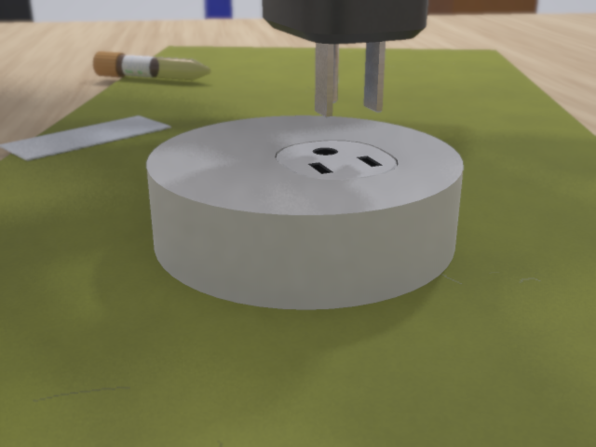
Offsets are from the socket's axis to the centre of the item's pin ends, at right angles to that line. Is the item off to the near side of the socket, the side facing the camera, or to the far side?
far
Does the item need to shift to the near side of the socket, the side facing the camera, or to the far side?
near
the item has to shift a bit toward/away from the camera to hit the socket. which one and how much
toward, 3.3 mm
